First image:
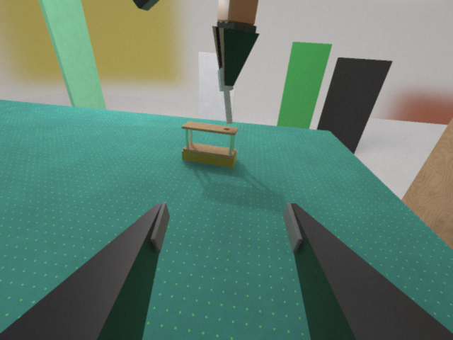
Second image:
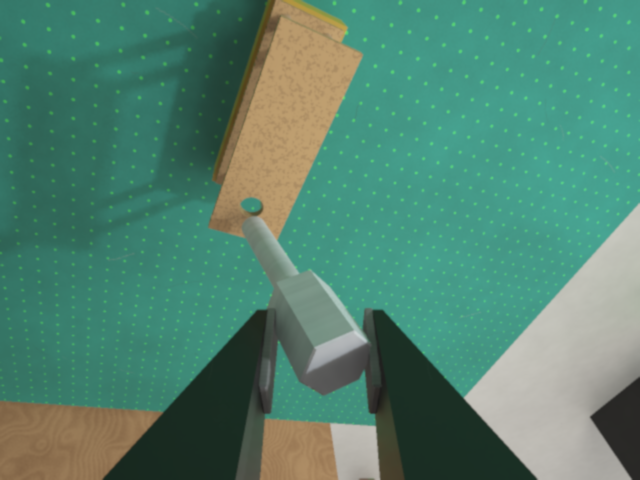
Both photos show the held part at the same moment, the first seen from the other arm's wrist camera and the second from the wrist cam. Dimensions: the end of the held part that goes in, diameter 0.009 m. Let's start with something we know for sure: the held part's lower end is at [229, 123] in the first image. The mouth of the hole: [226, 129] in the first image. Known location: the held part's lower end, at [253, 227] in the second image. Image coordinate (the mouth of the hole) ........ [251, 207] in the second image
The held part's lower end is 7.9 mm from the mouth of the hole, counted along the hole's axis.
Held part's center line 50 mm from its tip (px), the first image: [226, 87]
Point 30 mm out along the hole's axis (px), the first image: [228, 108]
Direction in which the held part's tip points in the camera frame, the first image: [0.10, 0.96, 0.24]
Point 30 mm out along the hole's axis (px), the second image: [250, 256]
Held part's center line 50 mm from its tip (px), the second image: [301, 305]
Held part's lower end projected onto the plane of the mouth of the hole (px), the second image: [253, 215]
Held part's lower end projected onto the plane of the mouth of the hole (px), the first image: [229, 129]

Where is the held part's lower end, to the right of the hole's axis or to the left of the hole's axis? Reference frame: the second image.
Right

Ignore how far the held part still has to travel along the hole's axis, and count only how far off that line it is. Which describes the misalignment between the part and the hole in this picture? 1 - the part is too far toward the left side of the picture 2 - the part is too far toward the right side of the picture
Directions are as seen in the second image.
2

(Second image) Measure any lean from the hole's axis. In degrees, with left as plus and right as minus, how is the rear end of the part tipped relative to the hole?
-16.2°

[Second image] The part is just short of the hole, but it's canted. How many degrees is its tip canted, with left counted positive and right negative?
+16.2°

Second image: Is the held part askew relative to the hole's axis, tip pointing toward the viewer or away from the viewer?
Away

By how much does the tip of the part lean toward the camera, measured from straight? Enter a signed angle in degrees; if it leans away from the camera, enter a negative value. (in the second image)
-7.9°

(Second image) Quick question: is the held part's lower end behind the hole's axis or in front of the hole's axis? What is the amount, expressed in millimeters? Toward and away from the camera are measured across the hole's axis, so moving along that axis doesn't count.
Behind, 4 mm

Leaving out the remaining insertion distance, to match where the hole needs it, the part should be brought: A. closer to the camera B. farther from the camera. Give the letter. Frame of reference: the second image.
A

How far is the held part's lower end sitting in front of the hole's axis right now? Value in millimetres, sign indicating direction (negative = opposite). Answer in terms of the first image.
-1

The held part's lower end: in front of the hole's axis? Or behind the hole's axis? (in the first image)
Behind
